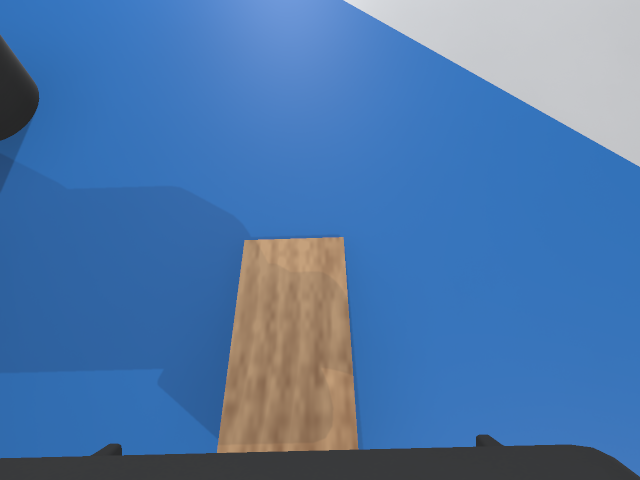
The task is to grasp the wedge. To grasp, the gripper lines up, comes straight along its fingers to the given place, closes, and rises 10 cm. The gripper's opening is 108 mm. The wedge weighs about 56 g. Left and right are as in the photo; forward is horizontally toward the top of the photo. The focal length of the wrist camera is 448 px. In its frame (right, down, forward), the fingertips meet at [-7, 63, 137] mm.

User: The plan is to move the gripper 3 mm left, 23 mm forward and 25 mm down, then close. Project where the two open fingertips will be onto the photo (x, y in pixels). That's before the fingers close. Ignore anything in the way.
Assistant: [150, 378] and [439, 370]

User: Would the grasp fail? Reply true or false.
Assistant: false

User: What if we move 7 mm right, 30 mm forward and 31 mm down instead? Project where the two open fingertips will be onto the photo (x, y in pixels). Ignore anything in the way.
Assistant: [184, 360] and [459, 352]

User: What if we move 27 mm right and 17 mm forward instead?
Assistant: [215, 390] and [556, 382]

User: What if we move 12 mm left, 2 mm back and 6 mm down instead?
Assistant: [90, 456] and [431, 448]
